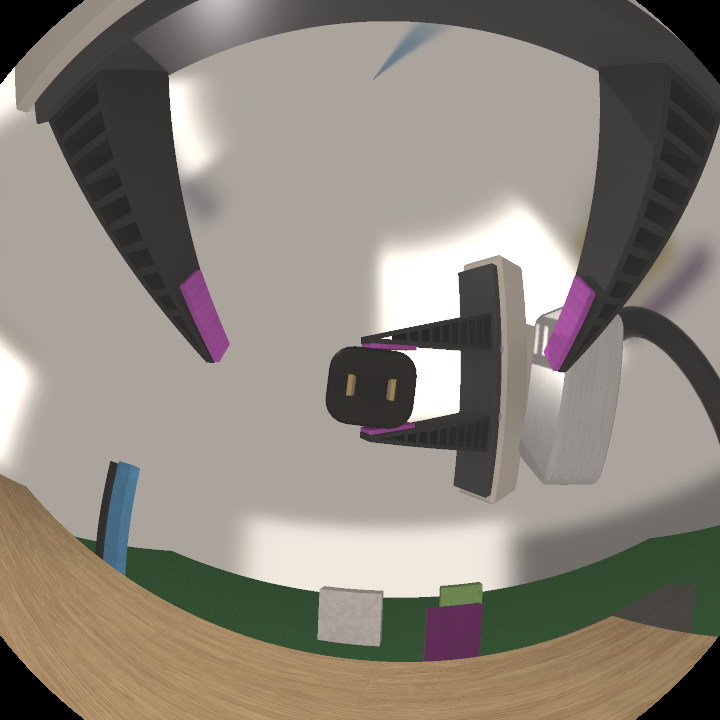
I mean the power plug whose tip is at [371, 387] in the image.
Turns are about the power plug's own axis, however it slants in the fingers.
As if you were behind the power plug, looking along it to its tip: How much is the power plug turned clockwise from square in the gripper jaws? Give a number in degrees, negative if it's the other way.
-6
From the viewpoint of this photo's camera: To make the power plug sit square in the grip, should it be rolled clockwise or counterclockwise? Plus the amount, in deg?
Counterclockwise, 6 degrees
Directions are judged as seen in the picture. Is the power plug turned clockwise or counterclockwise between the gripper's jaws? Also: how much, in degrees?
Clockwise, 6 degrees
